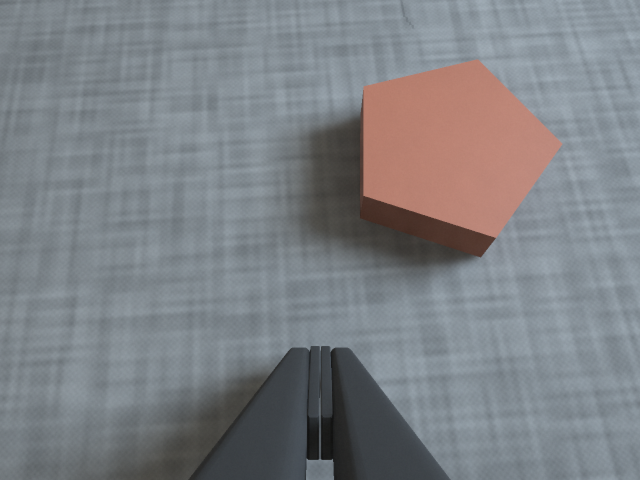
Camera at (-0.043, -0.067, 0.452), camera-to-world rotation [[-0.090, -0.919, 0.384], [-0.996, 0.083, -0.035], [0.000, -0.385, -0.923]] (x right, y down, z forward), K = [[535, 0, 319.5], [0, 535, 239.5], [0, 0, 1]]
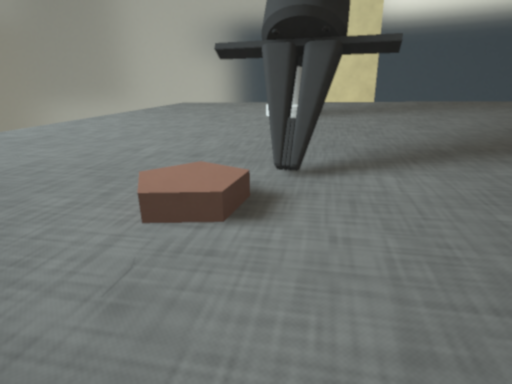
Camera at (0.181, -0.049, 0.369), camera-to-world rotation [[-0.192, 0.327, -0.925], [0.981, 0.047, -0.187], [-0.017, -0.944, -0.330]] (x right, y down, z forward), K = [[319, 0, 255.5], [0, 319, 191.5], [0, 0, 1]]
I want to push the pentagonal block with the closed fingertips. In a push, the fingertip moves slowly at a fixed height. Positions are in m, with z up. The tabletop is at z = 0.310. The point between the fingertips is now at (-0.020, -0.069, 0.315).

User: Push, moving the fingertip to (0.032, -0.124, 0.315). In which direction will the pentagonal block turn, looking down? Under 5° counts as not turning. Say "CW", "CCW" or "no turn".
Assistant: CCW

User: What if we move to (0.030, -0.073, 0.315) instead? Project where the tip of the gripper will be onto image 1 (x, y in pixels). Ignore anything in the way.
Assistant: (318, 189)
